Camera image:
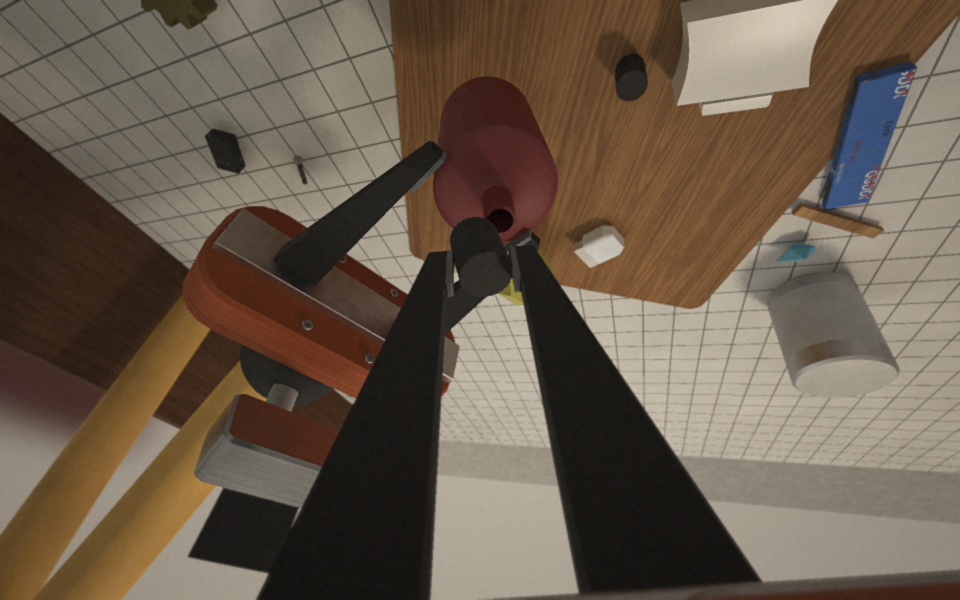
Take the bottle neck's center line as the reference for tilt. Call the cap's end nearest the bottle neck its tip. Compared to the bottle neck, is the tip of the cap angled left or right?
Left.

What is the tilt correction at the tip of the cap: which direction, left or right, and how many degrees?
Right, 9°

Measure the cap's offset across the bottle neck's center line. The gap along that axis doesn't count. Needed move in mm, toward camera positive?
3.4 mm

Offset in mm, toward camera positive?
-3.4 mm

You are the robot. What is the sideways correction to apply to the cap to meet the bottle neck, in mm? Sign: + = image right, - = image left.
+9.1 mm

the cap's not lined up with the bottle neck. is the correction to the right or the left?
to the right
